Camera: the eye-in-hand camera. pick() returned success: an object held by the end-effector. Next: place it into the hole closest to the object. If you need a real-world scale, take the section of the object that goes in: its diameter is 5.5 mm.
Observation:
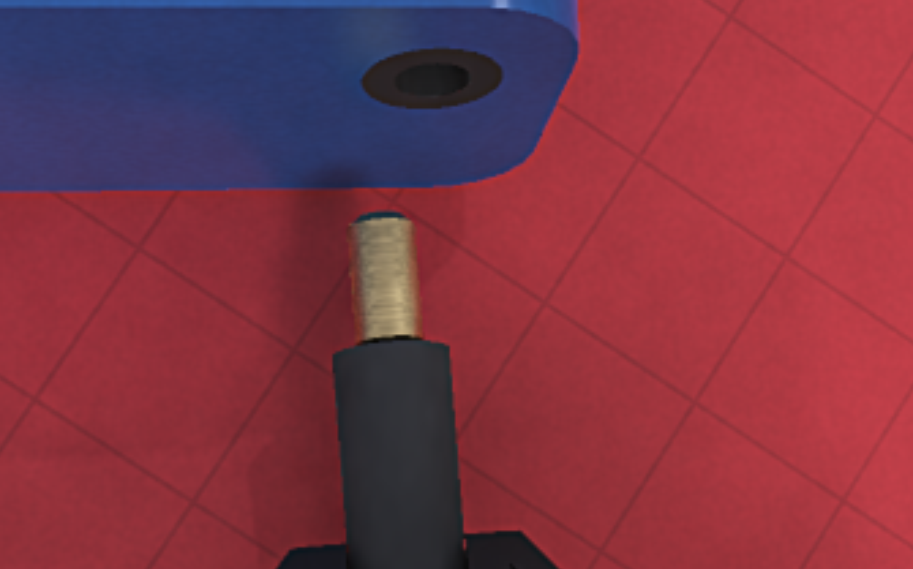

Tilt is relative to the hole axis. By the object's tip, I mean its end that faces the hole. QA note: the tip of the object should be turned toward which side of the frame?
Right
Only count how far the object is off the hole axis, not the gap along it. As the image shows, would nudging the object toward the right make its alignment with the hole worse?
No
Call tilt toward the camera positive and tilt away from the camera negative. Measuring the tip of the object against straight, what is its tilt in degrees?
+4°
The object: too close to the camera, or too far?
Too far
